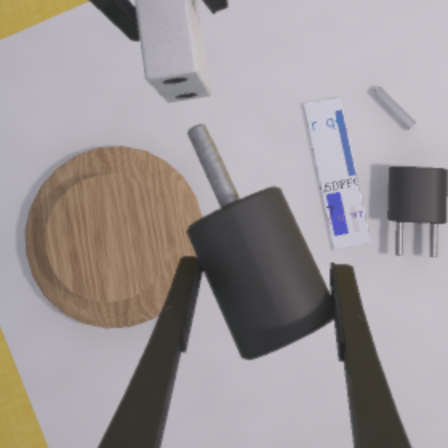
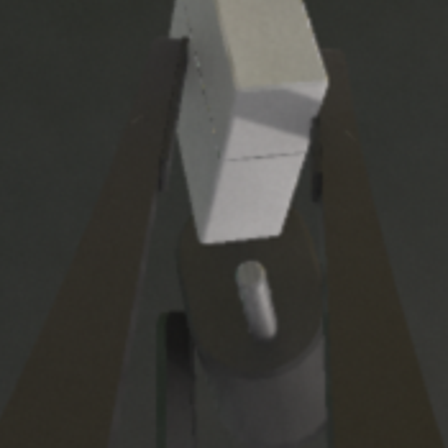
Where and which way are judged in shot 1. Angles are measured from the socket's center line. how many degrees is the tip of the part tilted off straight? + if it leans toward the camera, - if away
-3°
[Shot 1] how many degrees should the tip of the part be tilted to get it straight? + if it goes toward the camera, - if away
+3°
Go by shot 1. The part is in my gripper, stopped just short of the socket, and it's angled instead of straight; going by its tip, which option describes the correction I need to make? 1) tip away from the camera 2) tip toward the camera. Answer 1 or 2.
2
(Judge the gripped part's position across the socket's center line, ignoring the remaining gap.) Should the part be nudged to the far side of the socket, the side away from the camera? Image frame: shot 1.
Yes
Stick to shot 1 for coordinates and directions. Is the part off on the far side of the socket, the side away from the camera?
No
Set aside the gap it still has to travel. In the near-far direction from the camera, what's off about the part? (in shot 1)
It's too near the camera.
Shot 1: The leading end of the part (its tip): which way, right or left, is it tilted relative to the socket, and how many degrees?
Left, 16°
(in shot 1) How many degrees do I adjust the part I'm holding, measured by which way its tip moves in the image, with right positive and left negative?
16°
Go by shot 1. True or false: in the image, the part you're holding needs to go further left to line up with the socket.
True
